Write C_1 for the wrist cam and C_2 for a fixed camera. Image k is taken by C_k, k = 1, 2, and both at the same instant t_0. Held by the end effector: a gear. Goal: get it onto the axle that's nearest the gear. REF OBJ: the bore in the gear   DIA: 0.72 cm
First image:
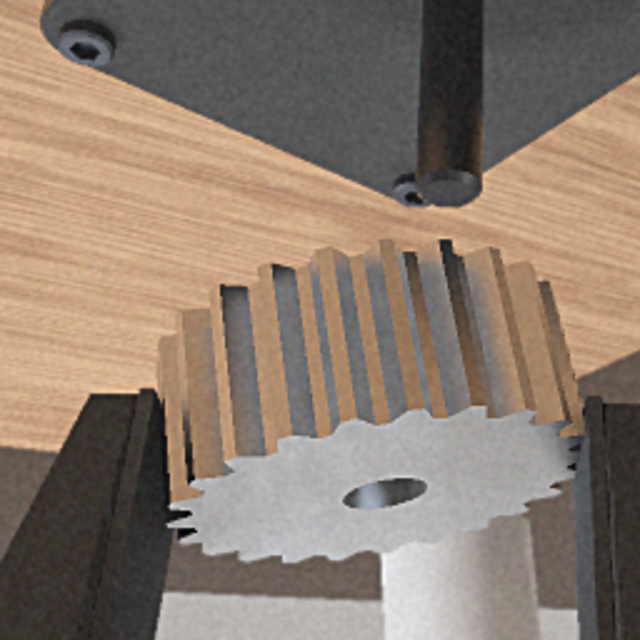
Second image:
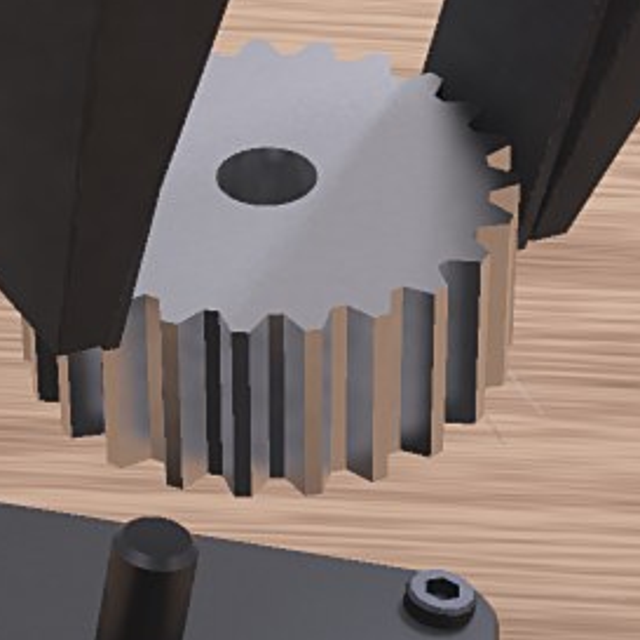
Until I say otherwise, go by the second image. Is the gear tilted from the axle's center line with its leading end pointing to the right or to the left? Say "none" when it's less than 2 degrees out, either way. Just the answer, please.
Right
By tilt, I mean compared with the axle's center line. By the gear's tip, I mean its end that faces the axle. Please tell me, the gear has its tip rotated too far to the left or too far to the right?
Too far to the right.
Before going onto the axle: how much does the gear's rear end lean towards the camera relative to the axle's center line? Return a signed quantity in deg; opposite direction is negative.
7
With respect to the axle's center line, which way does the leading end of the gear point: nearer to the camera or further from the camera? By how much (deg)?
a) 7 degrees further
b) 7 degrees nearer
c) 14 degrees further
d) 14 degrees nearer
a
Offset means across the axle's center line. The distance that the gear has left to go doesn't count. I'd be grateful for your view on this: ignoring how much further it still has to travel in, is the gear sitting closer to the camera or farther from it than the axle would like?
farther
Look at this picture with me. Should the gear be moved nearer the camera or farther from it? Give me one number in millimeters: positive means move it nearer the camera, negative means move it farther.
+5.3 mm
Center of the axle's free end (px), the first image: (448, 194)
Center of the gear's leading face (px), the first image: (361, 340)
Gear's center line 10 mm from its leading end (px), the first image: (377, 446)
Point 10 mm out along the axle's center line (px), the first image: (446, 286)
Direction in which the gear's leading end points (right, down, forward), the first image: [-0.19, -0.85, 0.50]
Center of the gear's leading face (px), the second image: (268, 337)
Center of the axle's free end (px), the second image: (157, 536)
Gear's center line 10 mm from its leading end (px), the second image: (267, 225)
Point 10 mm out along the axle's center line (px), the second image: (177, 423)
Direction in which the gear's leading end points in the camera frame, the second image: [-0.02, 0.82, 0.57]
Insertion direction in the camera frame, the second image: [-0.18, 0.86, 0.47]
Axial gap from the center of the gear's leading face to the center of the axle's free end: 15.3 mm
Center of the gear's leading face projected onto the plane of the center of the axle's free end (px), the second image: (235, 508)
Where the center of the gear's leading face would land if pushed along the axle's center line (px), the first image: (370, 196)
